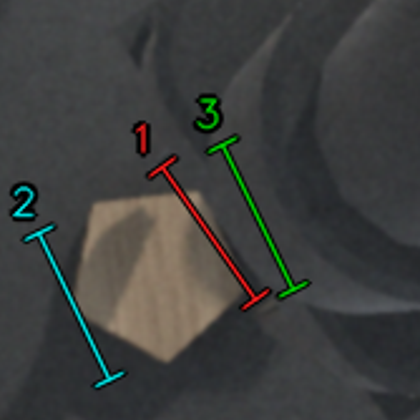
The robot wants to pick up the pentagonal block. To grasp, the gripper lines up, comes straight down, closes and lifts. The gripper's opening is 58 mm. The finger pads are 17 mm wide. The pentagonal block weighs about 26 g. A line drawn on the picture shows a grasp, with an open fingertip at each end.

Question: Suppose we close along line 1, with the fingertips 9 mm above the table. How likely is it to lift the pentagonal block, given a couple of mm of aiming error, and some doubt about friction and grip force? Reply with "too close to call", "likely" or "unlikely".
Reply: likely
